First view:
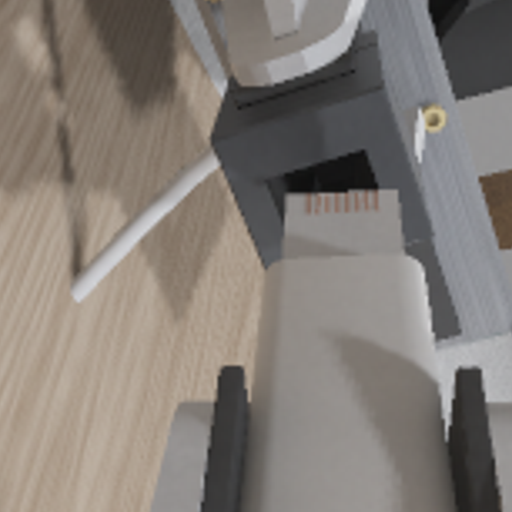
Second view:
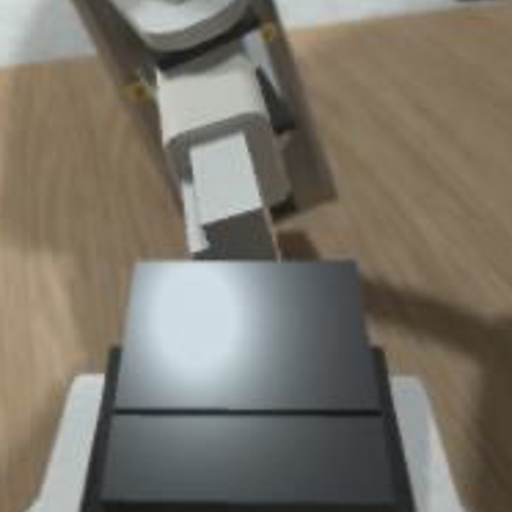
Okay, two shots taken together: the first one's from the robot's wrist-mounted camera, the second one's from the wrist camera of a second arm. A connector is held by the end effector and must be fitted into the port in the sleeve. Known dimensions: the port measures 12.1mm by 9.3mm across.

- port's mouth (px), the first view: x=324, y=190
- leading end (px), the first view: x=343, y=216
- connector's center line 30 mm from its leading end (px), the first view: x=347, y=431
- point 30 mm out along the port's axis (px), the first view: x=321, y=339
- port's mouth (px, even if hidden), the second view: x=245, y=331
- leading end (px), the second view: x=246, y=256
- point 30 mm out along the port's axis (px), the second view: x=244, y=149
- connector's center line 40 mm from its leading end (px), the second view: x=208, y=74
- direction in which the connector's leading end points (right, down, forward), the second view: [0.10, 0.62, -0.78]
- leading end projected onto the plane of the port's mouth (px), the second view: x=246, y=316
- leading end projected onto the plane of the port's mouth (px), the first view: x=342, y=184
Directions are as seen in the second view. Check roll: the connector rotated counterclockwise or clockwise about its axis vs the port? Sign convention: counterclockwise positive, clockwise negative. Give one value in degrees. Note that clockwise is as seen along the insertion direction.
-15
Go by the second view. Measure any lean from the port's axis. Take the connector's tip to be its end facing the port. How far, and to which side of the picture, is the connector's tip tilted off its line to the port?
8° to the right
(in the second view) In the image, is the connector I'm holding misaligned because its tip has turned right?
Yes
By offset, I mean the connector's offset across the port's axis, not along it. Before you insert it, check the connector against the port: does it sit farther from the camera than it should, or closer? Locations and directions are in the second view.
Closer
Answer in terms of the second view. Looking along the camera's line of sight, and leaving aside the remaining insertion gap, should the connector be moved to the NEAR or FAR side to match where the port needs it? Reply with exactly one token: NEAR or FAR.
FAR
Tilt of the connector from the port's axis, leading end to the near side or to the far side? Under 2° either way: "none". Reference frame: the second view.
near side
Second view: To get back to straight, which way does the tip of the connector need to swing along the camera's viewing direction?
Away from the camera
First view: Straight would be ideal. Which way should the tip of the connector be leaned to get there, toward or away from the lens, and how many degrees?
Away from the lens, 8°
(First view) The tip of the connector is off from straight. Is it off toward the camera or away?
toward
